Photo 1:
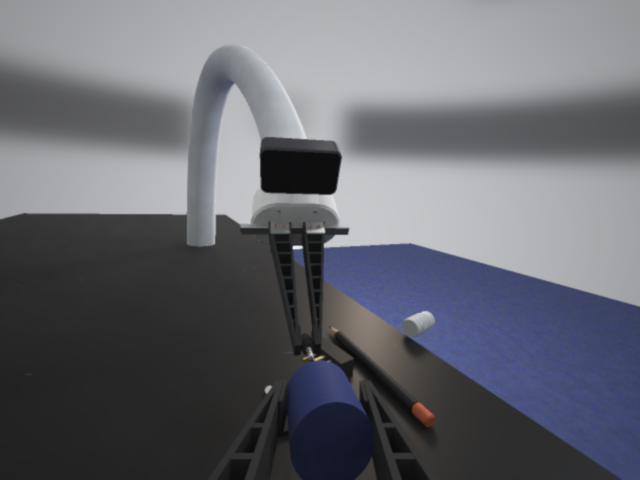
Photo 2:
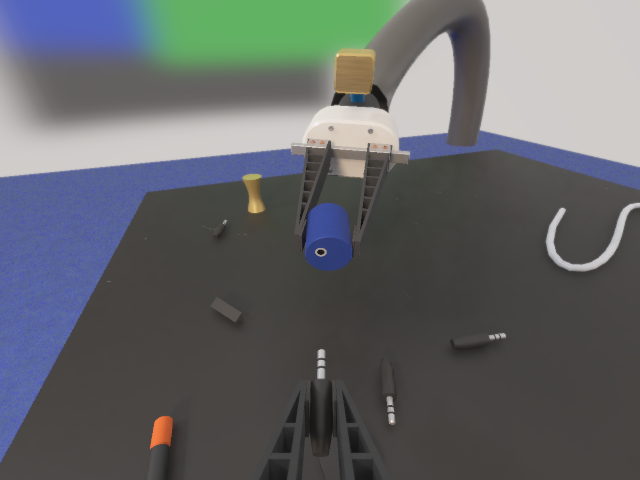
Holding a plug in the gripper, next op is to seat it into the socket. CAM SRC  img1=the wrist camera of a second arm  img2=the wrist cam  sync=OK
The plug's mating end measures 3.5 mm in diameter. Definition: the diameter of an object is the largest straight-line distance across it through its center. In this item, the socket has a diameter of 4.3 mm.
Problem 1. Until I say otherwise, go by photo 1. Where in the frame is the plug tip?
(311, 358)
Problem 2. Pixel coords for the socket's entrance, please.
(328, 386)
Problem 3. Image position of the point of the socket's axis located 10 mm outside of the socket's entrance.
(324, 375)
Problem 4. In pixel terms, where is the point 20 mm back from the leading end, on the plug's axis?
(307, 345)
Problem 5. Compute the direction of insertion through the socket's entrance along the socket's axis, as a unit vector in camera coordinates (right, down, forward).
[0.17, 0.00, -0.99]
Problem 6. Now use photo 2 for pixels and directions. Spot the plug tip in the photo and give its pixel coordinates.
(321, 350)
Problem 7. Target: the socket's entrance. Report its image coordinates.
(320, 252)
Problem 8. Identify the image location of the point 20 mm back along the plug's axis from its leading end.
(321, 398)
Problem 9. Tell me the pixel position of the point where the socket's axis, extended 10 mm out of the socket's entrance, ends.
(320, 265)
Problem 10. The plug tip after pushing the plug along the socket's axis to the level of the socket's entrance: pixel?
(321, 264)
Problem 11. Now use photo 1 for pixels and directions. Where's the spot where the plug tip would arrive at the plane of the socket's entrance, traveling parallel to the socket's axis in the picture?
(327, 409)
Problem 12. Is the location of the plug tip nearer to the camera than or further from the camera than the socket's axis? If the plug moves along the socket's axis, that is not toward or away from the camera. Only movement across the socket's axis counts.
further
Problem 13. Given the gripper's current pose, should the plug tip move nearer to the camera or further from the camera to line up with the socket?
nearer
